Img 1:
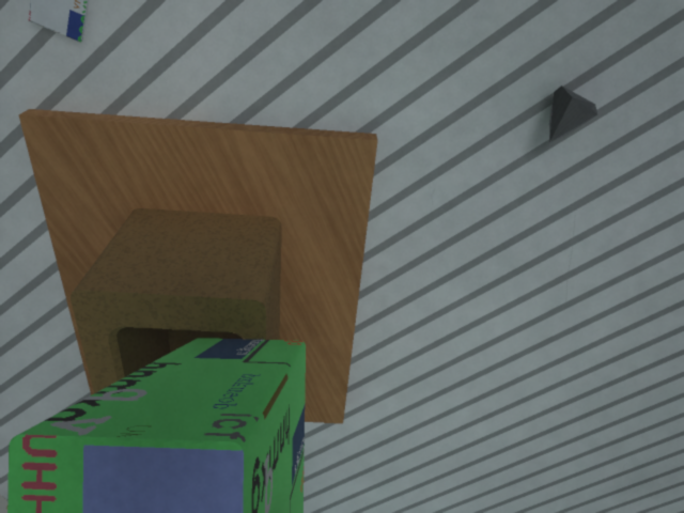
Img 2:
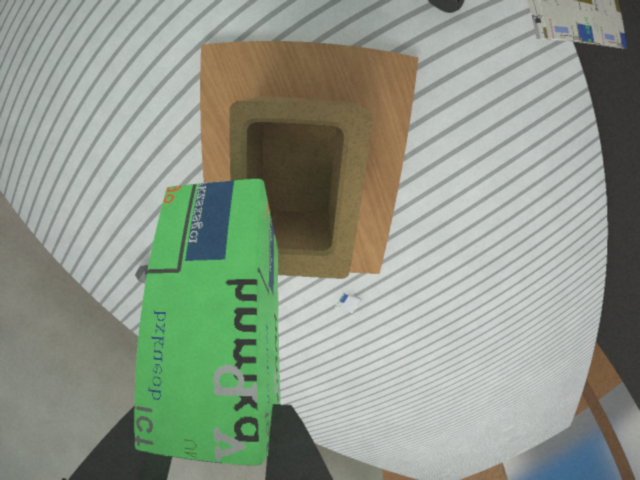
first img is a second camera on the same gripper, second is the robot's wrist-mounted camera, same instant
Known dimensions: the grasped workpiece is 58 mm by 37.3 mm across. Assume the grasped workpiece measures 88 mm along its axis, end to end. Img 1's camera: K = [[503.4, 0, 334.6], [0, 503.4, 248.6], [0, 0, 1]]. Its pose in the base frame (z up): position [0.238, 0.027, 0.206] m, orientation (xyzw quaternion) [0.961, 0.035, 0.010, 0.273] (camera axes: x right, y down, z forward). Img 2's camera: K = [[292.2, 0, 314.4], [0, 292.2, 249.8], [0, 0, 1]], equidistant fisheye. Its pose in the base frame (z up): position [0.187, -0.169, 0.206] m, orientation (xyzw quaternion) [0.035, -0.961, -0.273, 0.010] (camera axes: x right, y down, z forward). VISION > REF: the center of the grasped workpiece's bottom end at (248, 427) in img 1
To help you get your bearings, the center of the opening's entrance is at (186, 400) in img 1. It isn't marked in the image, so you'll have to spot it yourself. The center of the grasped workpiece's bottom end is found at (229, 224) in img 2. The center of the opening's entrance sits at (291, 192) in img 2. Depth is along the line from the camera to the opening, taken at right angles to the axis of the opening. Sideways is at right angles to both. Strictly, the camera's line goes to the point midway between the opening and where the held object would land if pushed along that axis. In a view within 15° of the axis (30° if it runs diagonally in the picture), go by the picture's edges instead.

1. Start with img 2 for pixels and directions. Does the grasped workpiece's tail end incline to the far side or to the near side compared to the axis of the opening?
far side
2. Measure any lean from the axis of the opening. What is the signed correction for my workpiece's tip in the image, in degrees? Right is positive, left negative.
15.6°
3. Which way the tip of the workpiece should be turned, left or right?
It should be turned to the right.
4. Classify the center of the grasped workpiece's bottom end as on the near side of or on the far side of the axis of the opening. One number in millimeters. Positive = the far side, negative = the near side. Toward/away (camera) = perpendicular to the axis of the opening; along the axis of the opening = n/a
18
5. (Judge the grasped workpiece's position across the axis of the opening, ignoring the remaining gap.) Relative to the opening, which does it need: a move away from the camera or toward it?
toward
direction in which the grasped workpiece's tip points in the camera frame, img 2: [-0.05, -0.89, 0.45]
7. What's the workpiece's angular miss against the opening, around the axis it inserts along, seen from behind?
4.2 degrees counterclockwise
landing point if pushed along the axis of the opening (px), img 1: (255, 386)
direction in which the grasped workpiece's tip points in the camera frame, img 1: [0.05, 0.00, 1.00]
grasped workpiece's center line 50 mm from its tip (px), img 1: (199, 503)
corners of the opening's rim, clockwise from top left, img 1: (112, 330), (244, 337), (247, 458), (137, 453)
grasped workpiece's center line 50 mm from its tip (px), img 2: (221, 341)
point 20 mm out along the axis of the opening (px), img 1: (171, 447)
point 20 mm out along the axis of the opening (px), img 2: (288, 209)
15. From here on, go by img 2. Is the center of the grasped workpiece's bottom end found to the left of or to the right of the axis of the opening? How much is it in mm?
left, 20 mm
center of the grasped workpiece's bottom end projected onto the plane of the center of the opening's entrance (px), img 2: (239, 207)
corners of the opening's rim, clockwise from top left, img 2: (245, 122), (345, 127), (331, 253), (248, 248)
